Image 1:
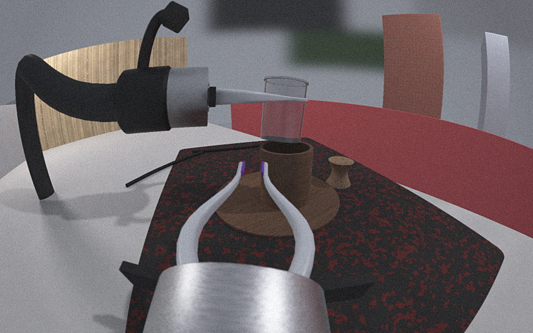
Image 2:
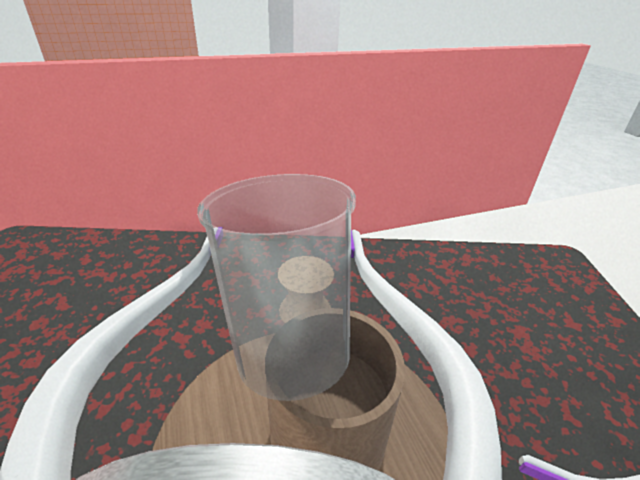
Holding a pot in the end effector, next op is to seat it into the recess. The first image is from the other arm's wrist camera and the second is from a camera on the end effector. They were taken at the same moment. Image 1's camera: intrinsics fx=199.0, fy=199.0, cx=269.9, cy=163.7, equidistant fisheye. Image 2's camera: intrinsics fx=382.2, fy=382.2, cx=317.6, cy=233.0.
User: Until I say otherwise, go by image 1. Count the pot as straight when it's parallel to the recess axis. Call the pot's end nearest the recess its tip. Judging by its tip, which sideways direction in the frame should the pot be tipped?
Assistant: Right
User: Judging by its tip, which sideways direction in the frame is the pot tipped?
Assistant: Left
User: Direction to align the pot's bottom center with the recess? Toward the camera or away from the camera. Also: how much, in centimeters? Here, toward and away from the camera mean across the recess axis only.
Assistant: toward, 1.7 cm
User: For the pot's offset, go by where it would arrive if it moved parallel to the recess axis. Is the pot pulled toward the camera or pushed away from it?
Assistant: pushed
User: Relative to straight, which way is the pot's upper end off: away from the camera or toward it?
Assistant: Its upper end is off away from the camera.
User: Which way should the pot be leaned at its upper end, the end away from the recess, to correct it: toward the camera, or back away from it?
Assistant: Toward the camera
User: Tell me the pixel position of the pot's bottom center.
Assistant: [280, 139]
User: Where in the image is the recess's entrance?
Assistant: [286, 146]
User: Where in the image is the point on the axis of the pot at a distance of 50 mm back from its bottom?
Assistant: [284, 99]
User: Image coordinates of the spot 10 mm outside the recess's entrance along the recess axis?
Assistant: [286, 138]
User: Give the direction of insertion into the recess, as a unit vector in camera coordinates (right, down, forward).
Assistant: [0.01, 0.93, 0.35]
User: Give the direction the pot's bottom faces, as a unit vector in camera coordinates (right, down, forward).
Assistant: [-0.10, 0.97, 0.24]
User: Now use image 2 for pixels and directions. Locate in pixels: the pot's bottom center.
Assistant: [293, 353]
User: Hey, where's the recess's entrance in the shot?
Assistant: [334, 359]
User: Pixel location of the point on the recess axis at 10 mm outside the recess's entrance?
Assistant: [335, 345]
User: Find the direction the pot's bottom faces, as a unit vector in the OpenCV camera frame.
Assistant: [0.05, 0.89, 0.46]
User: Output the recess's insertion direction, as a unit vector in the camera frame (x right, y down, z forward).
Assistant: [-0.03, 0.82, 0.58]
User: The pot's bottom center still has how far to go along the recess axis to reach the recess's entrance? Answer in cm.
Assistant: 0.4 cm
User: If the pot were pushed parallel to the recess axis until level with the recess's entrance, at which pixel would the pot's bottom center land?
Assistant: [293, 359]
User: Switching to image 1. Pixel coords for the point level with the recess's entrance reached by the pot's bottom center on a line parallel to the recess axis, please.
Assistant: [280, 142]
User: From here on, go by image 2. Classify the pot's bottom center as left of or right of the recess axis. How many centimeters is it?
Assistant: left, 1.9 cm
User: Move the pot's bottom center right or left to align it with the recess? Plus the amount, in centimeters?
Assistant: right, 1.9 cm
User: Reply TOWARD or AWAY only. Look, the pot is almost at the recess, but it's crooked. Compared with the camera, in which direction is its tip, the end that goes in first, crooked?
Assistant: TOWARD
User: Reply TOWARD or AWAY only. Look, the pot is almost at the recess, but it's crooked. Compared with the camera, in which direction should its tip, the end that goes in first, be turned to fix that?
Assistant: AWAY
